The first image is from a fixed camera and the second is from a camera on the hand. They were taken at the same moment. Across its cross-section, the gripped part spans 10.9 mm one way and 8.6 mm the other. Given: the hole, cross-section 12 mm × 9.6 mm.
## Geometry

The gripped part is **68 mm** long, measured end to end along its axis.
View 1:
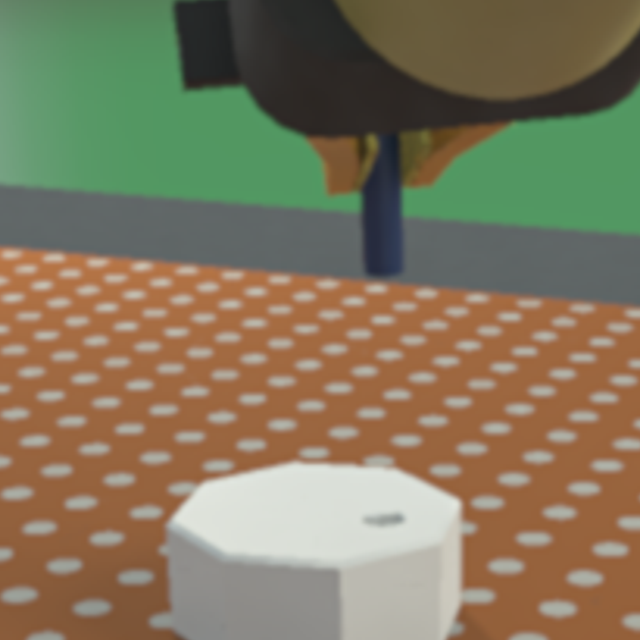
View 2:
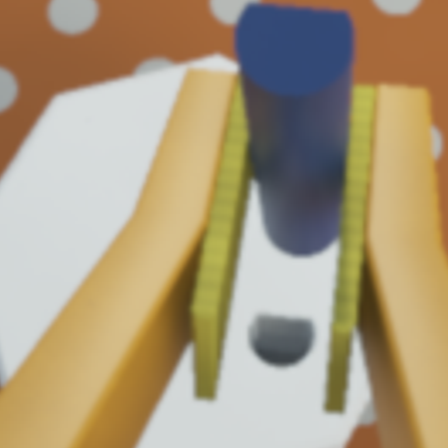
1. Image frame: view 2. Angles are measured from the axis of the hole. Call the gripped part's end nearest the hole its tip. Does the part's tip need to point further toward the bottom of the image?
Yes
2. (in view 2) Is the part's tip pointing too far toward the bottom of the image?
No
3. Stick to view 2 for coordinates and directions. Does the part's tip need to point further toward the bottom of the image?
Yes
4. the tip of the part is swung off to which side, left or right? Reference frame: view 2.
right
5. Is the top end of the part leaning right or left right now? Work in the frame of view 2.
Left
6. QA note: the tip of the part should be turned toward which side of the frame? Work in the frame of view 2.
Left
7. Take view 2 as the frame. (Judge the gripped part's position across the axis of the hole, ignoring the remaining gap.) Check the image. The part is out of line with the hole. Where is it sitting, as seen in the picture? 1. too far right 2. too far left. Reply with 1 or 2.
1
